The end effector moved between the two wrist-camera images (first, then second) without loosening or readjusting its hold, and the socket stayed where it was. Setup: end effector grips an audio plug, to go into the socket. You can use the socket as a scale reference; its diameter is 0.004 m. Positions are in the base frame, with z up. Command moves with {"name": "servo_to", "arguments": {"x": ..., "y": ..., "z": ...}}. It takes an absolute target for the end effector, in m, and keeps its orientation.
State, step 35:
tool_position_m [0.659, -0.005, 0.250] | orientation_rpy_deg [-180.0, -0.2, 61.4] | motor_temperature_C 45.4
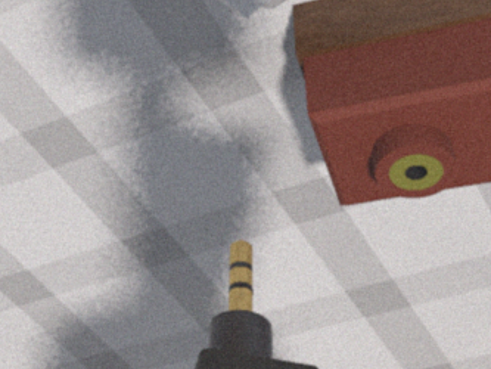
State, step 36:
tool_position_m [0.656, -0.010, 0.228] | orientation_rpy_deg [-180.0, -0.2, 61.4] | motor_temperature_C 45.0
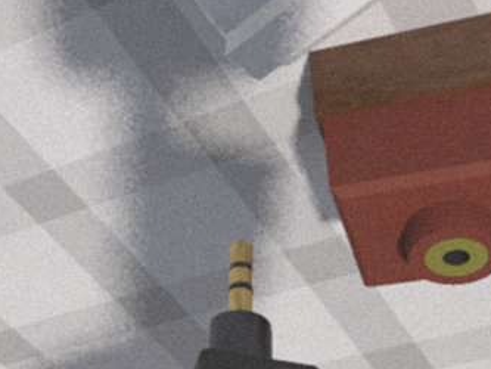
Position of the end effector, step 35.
[0.659, -0.005, 0.250]

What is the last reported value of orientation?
[-180.0, -0.2, 61.4]
